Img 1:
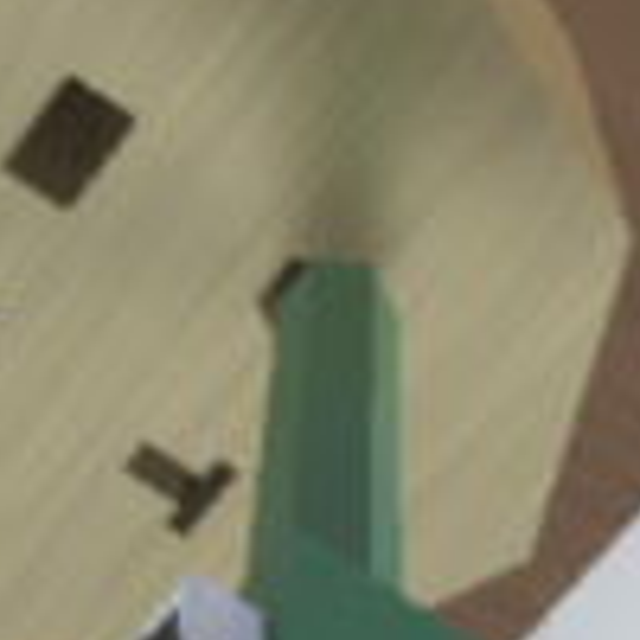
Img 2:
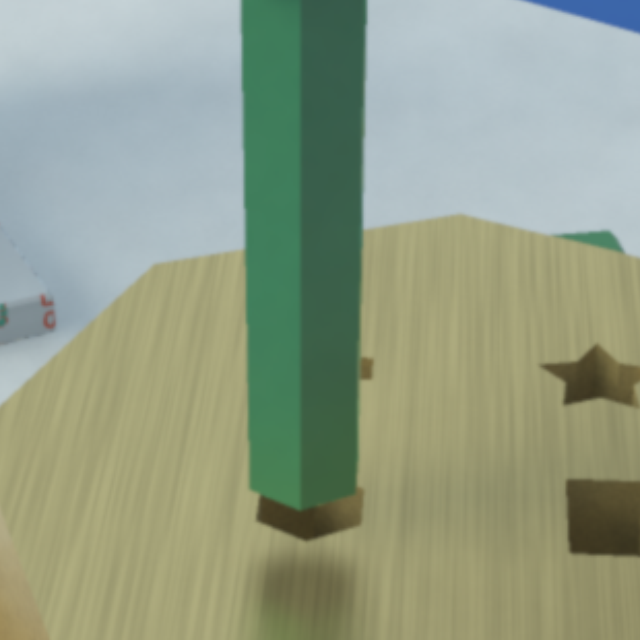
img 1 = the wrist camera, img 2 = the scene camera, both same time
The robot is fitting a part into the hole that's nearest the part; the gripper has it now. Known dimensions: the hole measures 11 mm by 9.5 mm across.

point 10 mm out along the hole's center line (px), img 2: (310, 413)
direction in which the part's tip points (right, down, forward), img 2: [-0.02, 0.80, 0.59]
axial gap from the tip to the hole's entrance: 6.0 mm
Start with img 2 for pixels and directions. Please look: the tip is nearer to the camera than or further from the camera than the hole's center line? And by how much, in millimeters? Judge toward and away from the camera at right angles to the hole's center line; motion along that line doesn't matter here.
nearer, 3.8 mm
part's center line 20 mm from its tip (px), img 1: (332, 421)
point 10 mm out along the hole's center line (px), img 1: (309, 358)
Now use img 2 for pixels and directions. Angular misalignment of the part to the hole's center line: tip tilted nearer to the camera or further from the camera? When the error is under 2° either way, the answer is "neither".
neither
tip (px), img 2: (304, 476)
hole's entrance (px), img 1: (313, 307)
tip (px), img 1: (338, 307)
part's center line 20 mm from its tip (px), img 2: (304, 279)
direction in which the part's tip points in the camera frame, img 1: [0.00, -0.32, 0.95]
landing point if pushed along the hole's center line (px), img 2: (304, 530)
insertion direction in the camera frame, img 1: [0.00, -0.32, 0.95]
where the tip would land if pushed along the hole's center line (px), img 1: (340, 278)
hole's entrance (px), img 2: (310, 504)
